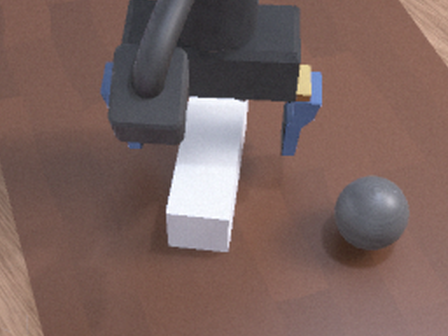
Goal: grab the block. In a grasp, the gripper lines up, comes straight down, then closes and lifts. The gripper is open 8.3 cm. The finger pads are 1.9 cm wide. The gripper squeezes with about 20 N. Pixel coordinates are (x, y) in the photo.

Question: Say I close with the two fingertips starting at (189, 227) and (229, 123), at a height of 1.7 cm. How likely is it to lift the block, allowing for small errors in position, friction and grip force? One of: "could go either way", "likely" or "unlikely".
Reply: unlikely
